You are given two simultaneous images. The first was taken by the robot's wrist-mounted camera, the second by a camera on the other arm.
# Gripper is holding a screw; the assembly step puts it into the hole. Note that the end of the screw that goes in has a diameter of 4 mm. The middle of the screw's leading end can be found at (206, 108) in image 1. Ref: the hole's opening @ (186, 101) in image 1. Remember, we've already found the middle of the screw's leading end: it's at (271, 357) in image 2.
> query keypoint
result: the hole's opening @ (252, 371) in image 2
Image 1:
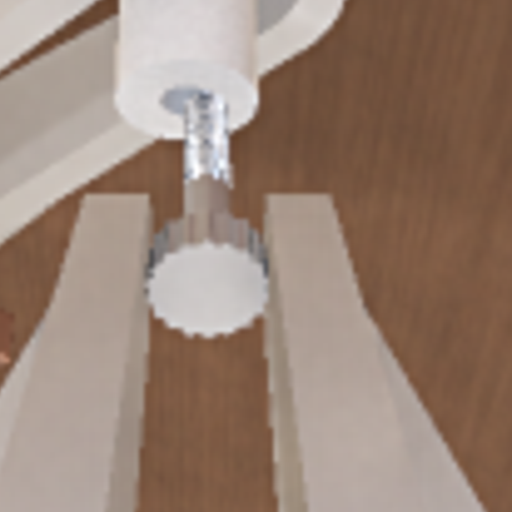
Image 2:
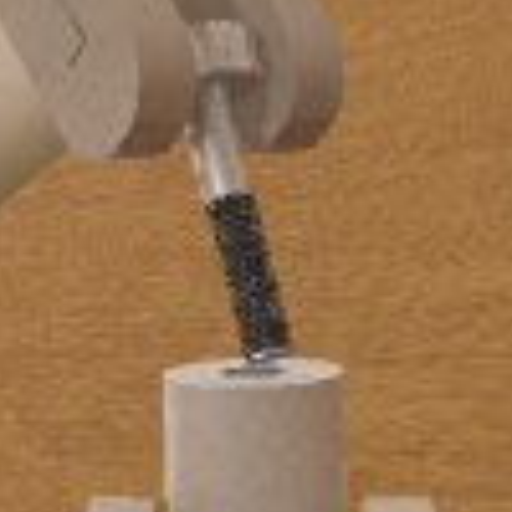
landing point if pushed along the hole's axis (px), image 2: (271, 368)
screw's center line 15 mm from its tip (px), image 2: (221, 166)
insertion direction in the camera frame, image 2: [0.02, 0.99, 0.11]
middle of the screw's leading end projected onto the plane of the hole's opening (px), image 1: (206, 101)
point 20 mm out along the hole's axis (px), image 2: (245, 94)
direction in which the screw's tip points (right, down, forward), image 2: [0.25, 0.95, -0.18]
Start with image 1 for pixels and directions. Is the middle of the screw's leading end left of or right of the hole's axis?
right
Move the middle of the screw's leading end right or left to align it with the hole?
left
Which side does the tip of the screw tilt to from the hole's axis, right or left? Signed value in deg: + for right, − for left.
-0.3
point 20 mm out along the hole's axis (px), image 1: (184, 299)
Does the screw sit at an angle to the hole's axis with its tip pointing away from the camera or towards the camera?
away
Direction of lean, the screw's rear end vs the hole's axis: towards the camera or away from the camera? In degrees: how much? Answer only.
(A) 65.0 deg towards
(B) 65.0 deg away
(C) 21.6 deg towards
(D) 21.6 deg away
C
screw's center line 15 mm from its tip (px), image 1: (207, 211)
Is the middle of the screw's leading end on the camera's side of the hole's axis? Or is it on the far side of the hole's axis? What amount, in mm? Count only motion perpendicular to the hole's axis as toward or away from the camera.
0 mm
